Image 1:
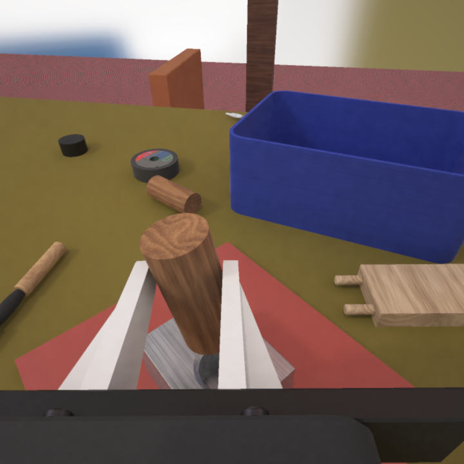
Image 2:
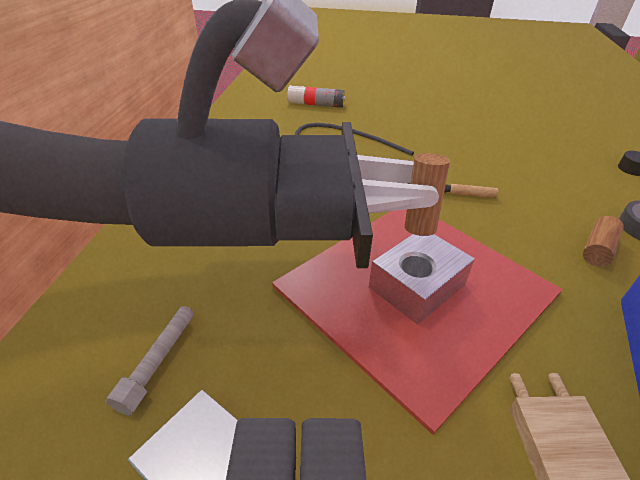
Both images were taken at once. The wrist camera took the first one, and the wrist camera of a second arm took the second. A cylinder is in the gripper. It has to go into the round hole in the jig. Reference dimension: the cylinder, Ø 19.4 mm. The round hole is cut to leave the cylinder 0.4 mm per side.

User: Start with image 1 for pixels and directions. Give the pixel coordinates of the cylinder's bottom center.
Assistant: (211, 329)
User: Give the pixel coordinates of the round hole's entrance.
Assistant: (222, 364)
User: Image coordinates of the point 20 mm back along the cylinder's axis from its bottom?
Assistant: (196, 292)
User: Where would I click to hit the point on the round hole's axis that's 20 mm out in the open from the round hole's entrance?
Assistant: (221, 336)
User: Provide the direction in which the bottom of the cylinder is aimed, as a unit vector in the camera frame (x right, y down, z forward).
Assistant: [0.19, 0.77, 0.61]
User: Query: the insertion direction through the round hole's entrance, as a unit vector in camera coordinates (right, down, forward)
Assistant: [0.01, 0.78, 0.63]
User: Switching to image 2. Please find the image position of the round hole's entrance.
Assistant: (417, 264)
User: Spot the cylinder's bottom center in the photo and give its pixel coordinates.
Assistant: (420, 228)
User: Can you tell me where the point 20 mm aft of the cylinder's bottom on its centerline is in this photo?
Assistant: (425, 198)
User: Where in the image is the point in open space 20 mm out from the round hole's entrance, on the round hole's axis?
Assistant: (423, 241)
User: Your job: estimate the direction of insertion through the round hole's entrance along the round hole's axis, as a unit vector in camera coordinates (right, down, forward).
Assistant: [-0.02, 0.75, 0.66]
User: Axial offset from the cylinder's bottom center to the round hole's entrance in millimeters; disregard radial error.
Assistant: 27.5 mm
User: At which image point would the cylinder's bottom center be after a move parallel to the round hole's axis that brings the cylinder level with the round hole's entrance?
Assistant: (412, 260)
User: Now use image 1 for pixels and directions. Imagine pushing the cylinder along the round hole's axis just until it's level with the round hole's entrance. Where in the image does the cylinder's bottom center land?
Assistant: (214, 370)
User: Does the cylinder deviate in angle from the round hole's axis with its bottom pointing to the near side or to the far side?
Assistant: Near side
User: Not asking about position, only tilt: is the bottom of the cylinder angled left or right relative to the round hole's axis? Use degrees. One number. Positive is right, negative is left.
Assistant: +10
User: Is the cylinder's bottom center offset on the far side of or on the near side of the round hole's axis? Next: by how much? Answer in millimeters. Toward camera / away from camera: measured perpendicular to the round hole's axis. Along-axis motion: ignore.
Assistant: 2.0 mm to the near side
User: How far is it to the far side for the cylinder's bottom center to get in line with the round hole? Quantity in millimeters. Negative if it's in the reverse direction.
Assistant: +2.0
